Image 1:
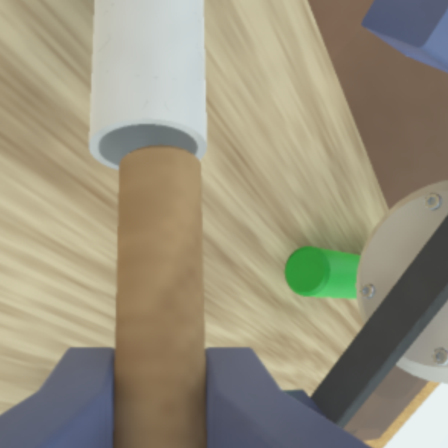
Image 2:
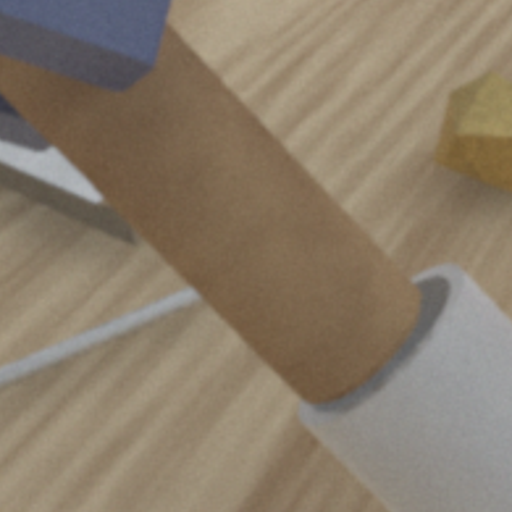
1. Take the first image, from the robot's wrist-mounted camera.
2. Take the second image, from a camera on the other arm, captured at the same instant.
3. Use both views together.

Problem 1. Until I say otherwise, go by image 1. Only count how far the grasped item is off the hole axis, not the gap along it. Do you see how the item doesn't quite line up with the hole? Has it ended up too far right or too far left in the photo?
It's ended up too far right.
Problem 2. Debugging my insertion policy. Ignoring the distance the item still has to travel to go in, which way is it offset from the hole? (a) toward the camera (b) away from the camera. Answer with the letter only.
b
